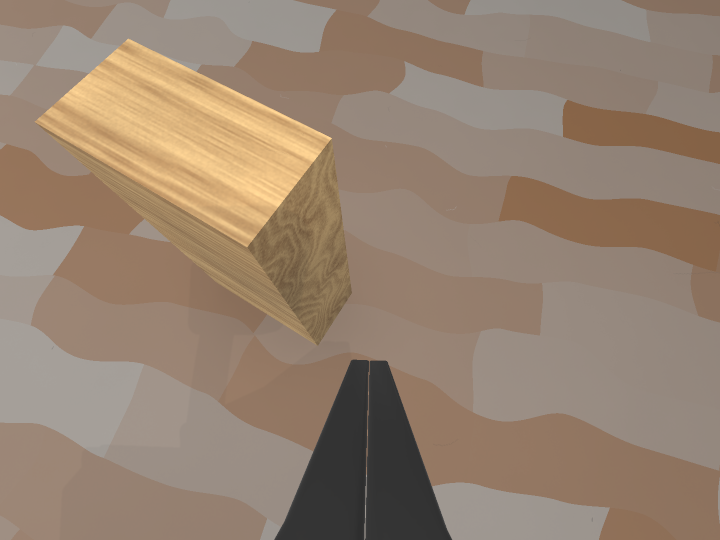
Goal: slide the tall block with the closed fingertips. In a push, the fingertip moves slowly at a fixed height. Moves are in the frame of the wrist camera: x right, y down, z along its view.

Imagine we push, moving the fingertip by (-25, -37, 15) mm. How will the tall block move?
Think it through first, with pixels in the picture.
The push goes from (369, 372) to (302, 267).
In the picture, it goes mostly up.
The center of mass is at (251, 239). Projected to the push's height, it's at (259, 251).
The push's line passes right of the center of mass.
Pushing up, right of the center of mass, turns it counterclockwise.
Answer: It slides, and turns counterclockwise by about 10° (seen from above).
